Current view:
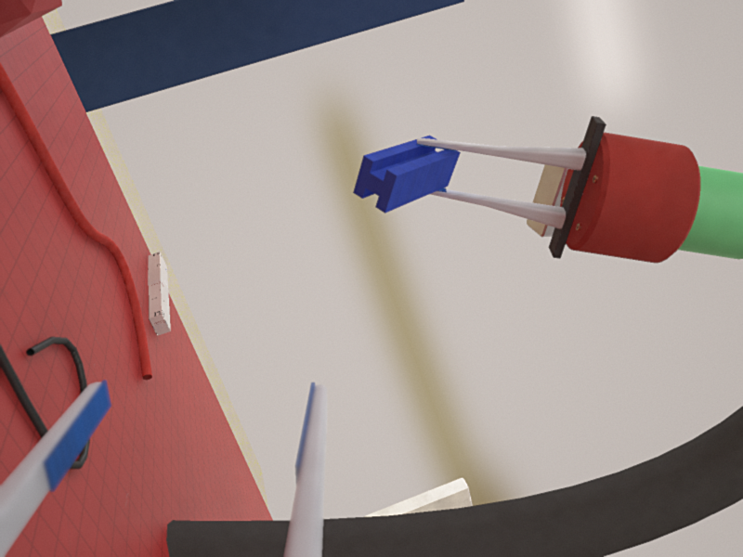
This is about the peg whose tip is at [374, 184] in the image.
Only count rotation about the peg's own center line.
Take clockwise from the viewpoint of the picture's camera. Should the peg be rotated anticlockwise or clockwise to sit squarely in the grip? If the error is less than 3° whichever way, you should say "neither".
Anticlockwise
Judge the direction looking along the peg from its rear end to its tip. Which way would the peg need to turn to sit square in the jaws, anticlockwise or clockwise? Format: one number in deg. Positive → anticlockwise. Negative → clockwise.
-8
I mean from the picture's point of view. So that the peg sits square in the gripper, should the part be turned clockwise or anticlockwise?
Anticlockwise
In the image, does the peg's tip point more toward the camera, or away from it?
Toward
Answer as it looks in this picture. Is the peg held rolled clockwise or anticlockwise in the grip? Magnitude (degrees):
Clockwise, 8°
